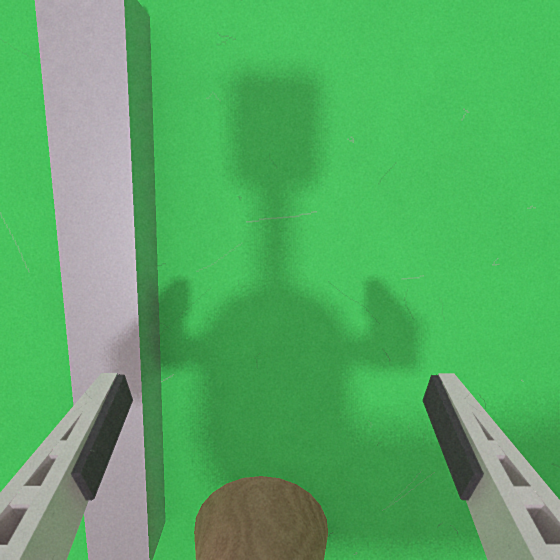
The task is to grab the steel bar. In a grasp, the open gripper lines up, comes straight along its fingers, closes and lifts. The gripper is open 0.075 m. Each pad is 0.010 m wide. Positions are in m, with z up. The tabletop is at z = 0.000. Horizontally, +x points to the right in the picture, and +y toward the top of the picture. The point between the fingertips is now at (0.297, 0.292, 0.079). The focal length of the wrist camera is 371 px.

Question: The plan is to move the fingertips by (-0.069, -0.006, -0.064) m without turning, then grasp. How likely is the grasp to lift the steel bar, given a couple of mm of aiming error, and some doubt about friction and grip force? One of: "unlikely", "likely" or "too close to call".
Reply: likely

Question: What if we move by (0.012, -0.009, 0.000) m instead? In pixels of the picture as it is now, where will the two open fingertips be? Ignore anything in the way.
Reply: (180, 416) and (470, 417)

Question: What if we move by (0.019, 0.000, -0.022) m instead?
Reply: (218, 350) and (459, 350)

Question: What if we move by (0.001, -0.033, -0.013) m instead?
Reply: (160, 462) and (403, 462)

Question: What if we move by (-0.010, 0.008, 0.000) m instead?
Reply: (88, 357) and (390, 358)
